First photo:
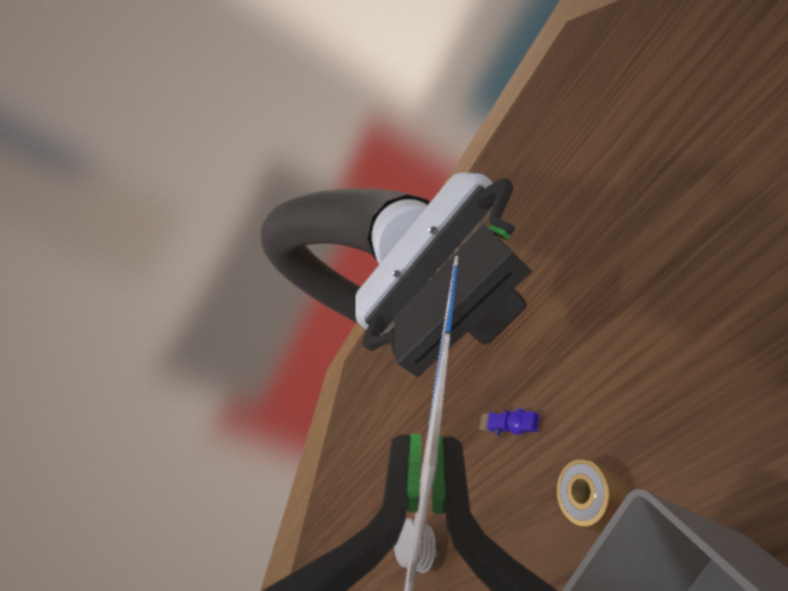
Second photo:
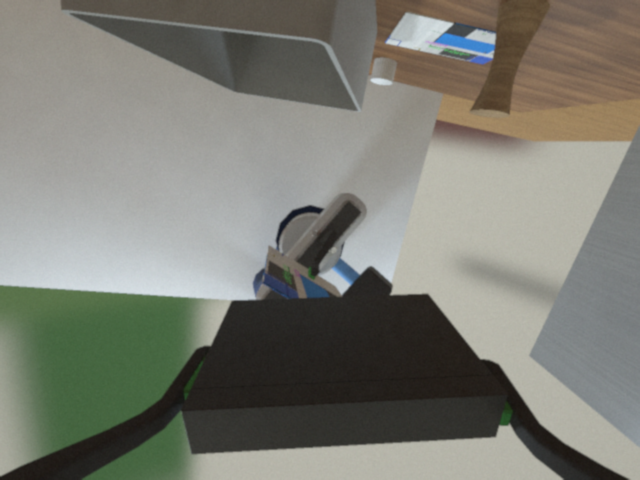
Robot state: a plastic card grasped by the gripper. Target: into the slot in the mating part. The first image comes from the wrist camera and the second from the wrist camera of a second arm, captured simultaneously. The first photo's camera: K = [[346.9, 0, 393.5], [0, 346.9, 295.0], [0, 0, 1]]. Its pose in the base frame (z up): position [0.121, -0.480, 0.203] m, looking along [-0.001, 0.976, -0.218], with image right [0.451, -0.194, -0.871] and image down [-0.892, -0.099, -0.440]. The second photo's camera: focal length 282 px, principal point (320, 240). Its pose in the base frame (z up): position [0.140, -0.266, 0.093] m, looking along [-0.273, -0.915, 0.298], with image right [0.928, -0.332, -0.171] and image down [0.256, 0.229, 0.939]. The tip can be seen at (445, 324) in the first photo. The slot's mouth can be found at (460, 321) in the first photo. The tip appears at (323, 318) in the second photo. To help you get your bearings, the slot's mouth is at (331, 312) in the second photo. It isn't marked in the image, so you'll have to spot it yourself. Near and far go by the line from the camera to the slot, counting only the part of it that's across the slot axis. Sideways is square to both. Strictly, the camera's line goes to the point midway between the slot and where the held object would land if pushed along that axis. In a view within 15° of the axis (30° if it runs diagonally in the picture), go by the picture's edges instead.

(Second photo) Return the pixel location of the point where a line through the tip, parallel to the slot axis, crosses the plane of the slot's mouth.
(325, 332)
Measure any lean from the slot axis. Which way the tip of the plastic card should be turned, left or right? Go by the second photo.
It should be turned to the left.
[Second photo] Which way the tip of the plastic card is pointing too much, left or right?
It points too much to the right.
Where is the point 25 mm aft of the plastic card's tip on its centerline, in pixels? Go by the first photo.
(440, 362)
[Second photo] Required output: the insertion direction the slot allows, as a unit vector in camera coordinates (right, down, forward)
[0.05, 0.33, -0.94]
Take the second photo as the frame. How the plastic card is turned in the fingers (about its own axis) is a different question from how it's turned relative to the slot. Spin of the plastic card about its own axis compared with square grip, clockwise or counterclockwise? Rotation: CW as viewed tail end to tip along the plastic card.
clockwise
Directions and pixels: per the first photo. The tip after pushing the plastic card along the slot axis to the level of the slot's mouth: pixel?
(442, 313)
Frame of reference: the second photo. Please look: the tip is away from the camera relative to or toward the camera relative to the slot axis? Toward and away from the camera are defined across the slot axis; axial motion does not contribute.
away
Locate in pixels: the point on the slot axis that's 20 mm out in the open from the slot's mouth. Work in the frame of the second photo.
(327, 284)
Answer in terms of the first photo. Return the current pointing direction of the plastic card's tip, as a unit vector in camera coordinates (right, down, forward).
[0.20, -0.40, 0.90]
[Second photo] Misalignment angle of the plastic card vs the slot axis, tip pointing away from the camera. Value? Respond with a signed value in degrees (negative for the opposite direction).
-11
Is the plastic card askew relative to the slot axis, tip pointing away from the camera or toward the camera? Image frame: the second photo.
toward
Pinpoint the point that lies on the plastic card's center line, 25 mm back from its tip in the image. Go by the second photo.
(314, 296)
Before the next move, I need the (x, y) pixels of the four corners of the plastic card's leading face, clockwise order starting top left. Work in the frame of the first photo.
(454, 259), (457, 260), (437, 379), (435, 378)
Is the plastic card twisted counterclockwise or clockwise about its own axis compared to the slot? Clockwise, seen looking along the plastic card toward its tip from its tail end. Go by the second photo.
counterclockwise
